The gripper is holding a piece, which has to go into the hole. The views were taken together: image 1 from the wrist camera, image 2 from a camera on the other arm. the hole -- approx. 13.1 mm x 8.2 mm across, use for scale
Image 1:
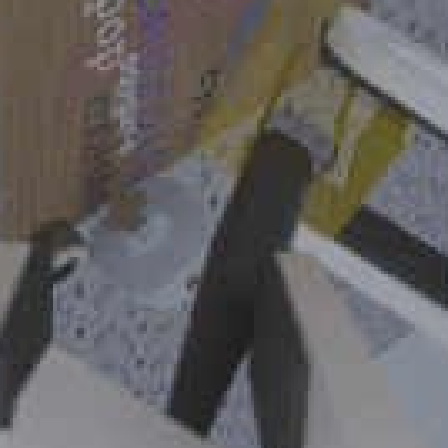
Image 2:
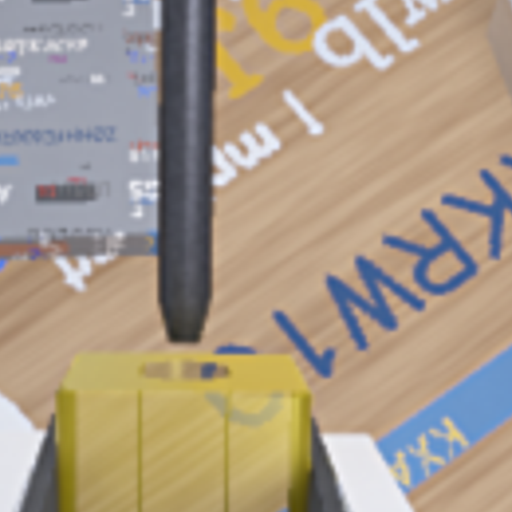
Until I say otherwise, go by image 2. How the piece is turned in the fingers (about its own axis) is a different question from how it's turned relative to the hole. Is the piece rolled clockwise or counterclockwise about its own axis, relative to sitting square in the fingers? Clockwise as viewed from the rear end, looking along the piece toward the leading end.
clockwise

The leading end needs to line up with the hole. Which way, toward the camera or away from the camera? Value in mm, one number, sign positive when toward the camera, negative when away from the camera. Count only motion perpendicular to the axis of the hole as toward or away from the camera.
1

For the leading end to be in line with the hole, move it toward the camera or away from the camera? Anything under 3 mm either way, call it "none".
none
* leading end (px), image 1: (287, 145)
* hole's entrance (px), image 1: (297, 144)
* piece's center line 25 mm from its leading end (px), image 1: (264, 211)
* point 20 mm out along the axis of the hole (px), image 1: (280, 194)
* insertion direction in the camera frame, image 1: [0.20, -0.46, 0.87]
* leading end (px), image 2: (184, 340)
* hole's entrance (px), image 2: (184, 370)
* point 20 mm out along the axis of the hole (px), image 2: (187, 144)
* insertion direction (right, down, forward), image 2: [-0.02, 0.97, 0.23]
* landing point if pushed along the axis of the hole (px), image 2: (184, 368)
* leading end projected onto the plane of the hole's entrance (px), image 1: (289, 139)
